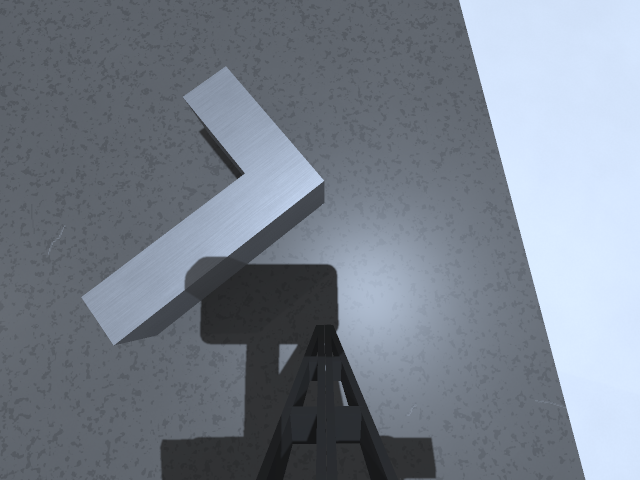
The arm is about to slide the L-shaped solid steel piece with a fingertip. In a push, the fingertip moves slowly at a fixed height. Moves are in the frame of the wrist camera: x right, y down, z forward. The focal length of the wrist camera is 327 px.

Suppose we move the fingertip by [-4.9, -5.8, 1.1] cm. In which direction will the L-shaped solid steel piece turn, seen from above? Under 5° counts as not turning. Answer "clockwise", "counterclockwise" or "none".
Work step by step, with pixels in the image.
The push goes from [324, 330] to [218, 198].
In the image, it goes mostly up.
The center of mass is at [226, 209].
The push's line passes through the center of mass.
Pushing up, through the center of mass, slides it with almost no turn.
Answer: none
